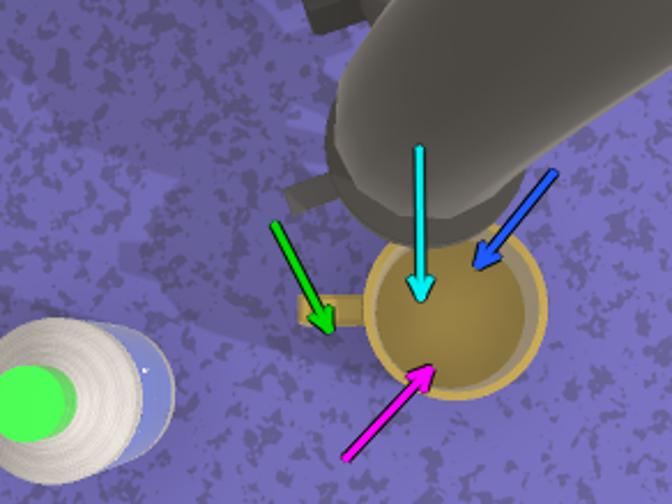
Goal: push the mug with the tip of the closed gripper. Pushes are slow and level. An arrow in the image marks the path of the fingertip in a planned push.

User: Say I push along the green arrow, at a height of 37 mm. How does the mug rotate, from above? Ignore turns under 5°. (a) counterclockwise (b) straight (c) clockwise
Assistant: a
